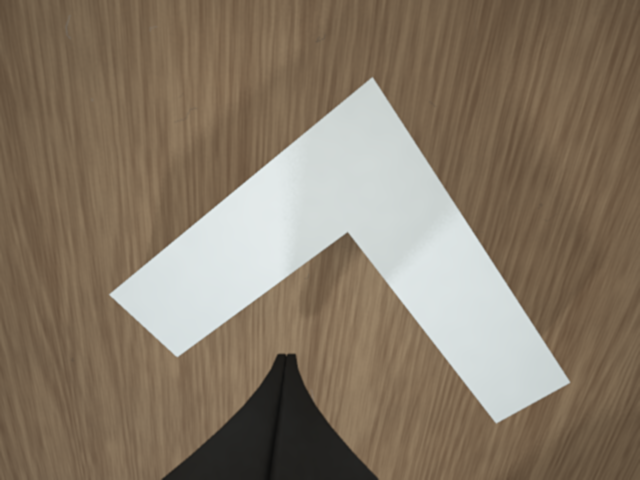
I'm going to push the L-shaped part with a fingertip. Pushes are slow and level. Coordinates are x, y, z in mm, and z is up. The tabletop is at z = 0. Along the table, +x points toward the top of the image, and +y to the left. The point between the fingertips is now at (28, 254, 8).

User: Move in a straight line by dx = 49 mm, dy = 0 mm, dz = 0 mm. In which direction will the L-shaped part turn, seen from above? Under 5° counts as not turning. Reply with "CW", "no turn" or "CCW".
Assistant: CW
